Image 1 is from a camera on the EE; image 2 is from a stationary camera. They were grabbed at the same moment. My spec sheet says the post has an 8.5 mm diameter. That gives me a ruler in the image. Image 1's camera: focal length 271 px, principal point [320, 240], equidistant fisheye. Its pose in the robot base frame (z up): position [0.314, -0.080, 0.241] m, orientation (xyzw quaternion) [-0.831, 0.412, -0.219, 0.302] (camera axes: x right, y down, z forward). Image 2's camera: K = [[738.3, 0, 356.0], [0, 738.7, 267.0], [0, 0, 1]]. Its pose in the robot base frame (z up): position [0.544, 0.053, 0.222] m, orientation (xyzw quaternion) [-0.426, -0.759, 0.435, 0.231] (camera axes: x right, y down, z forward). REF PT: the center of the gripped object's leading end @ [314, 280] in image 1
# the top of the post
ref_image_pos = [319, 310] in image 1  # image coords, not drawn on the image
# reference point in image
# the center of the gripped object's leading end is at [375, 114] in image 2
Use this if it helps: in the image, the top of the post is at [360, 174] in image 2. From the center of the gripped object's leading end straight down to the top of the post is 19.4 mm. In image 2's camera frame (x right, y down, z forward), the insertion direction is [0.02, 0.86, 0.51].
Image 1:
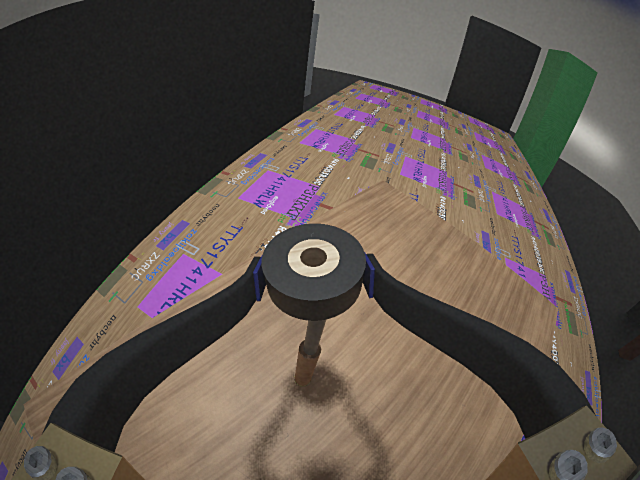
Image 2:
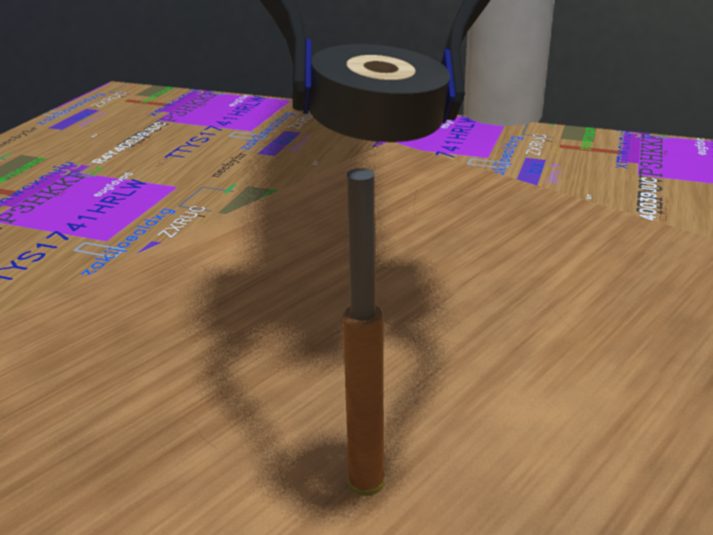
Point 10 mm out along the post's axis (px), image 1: [322, 299]
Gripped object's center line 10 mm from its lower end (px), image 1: [313, 264]
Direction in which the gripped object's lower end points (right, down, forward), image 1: [0.00, 0.73, 0.68]
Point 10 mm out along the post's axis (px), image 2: [359, 142]
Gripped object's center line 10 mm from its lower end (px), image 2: [379, 80]
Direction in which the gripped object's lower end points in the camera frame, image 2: [-0.10, 0.82, 0.56]
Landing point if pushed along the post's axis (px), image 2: [375, 177]
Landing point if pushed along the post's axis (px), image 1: [310, 304]
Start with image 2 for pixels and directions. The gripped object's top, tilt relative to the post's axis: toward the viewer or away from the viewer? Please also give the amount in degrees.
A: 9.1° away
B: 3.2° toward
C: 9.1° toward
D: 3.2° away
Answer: B
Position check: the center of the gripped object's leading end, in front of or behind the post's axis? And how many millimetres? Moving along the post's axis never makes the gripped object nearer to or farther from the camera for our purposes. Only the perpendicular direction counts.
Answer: In front, 2.6 mm
